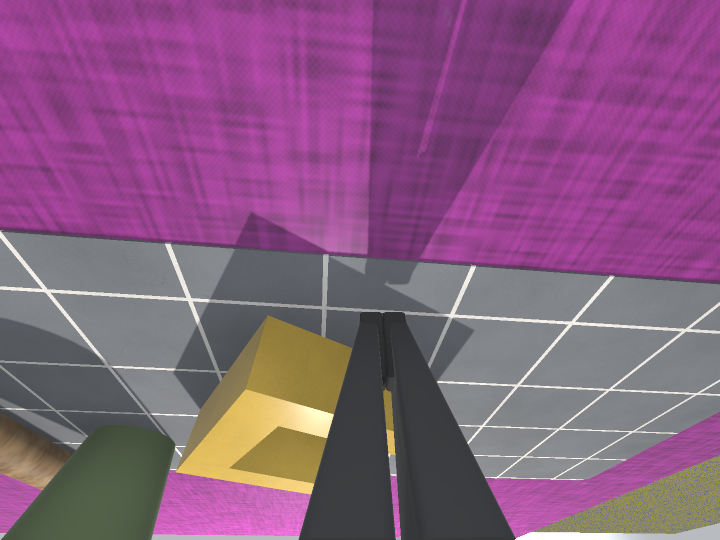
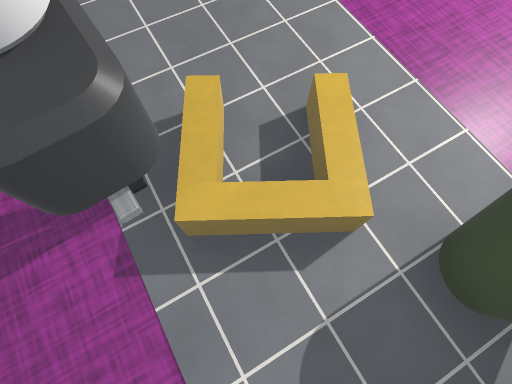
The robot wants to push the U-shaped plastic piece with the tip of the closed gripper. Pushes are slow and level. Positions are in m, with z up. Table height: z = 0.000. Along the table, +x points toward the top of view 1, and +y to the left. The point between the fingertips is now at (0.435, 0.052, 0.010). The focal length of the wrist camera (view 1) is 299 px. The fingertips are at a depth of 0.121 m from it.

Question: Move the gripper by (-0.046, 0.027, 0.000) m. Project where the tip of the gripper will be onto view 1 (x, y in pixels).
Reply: (324, 379)

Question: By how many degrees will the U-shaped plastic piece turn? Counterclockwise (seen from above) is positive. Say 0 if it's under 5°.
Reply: 0
